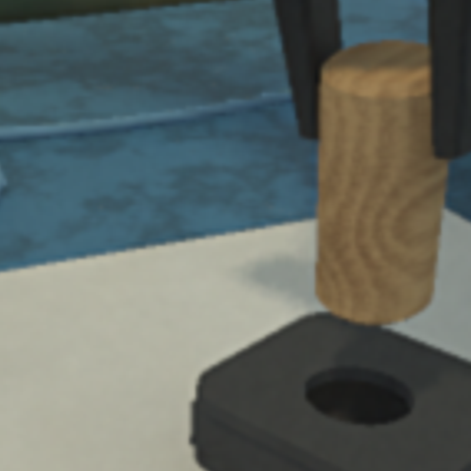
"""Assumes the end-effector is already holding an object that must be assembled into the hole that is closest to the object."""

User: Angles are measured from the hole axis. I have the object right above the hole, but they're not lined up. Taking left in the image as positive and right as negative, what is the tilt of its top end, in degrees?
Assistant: 4°
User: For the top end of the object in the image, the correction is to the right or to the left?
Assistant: right
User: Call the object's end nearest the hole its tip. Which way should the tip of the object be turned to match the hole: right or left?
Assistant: Left
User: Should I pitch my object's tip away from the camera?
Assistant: No.
